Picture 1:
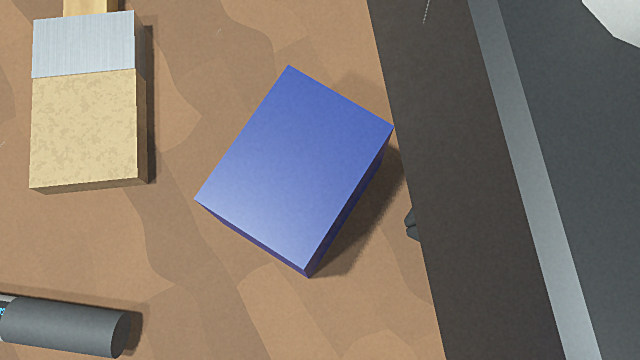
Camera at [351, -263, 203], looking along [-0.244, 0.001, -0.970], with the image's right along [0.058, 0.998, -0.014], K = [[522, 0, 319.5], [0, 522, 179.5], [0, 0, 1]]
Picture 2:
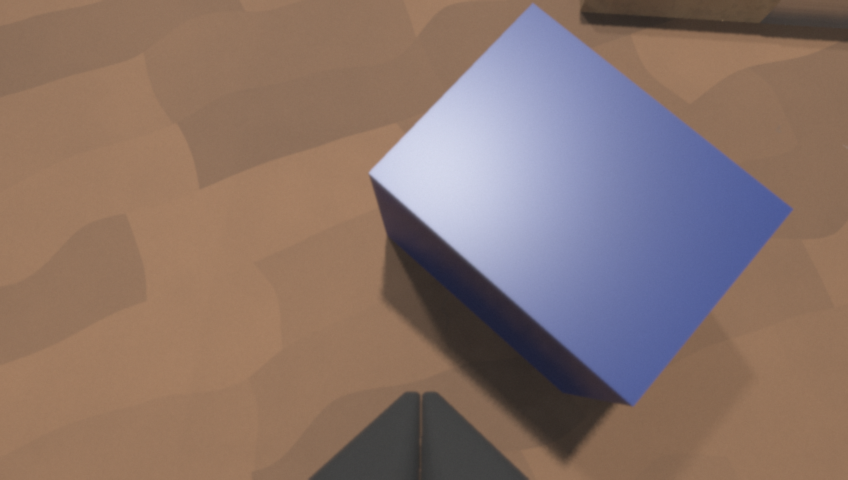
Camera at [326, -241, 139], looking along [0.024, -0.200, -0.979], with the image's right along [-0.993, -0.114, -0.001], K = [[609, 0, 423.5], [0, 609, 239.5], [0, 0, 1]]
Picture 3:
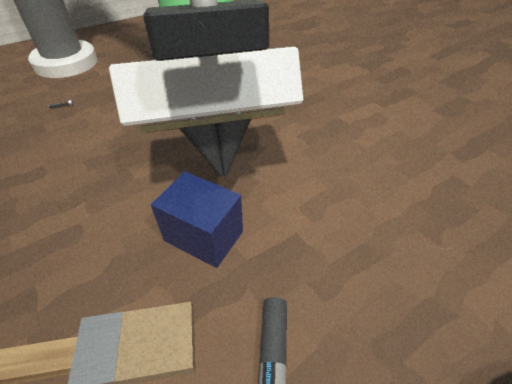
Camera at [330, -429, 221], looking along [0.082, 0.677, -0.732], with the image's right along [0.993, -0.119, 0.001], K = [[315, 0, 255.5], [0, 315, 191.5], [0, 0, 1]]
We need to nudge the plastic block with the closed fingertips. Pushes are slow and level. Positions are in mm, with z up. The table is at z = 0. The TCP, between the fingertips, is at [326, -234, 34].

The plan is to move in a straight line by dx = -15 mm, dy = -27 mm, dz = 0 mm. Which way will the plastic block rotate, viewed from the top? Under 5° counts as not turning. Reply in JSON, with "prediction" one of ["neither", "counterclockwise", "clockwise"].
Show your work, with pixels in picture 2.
The push goes from [421, 409] to [525, 261].
In picture 2, it goes mostly up.
The center of mass is at [549, 224]. Projected to the push's height, it's at [561, 211].
The push's line passes through the center of mass.
Pushing up, through the center of mass, slides it with almost no turn.
Answer: {"prediction": "neither"}
